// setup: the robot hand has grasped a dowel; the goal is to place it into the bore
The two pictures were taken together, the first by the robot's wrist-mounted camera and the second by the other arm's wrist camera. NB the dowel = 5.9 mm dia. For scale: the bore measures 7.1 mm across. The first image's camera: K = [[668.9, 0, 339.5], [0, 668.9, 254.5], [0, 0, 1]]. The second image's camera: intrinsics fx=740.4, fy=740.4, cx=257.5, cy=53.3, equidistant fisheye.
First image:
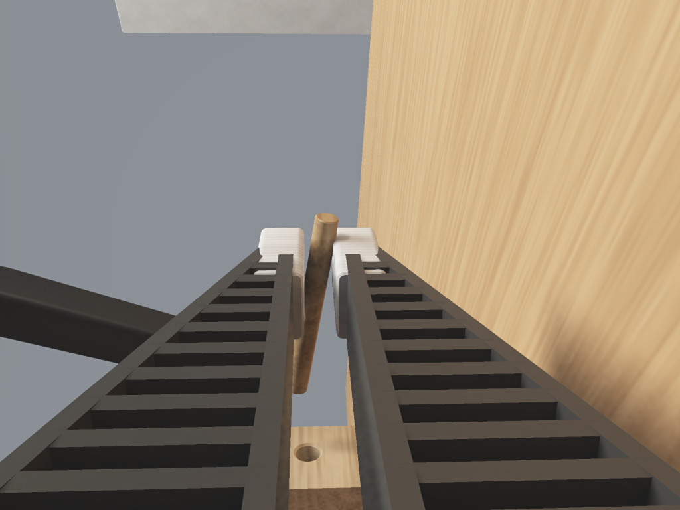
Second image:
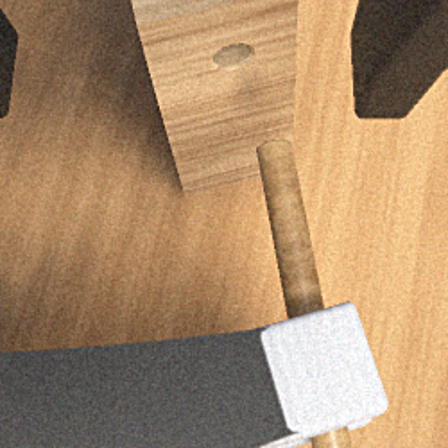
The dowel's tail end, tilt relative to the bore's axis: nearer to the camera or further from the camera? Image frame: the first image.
Nearer
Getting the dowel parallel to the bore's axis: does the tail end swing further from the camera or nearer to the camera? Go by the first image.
Further
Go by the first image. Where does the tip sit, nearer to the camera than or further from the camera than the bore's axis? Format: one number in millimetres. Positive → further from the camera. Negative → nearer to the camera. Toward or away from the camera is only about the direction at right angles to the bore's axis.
+1.8
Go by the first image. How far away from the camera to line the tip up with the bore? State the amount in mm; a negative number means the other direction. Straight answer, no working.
-1.8
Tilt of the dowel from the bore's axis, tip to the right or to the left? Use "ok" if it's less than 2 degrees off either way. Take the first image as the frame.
Left
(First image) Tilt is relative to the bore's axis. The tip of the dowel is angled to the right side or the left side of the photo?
It is angled to the left side.
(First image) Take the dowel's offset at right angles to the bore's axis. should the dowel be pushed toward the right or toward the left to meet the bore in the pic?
toward the right
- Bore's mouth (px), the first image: (307, 452)
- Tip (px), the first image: (296, 388)
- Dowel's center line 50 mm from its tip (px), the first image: (325, 228)
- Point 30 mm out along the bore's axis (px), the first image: (306, 361)
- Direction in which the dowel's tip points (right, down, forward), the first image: [-0.17, 0.88, 0.45]
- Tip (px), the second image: (273, 144)
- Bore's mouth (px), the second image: (232, 57)
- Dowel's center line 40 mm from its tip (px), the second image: (320, 387)
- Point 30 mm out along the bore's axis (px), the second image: (280, 206)
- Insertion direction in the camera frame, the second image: [-0.27, -0.80, 0.54]
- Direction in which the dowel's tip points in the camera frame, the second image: [-0.17, -0.90, 0.41]
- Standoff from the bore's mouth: 20.4 mm
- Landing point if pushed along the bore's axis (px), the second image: (241, 46)
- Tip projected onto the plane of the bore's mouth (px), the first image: (297, 448)
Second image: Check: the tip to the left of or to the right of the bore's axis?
Right
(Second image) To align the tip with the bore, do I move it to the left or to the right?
Left
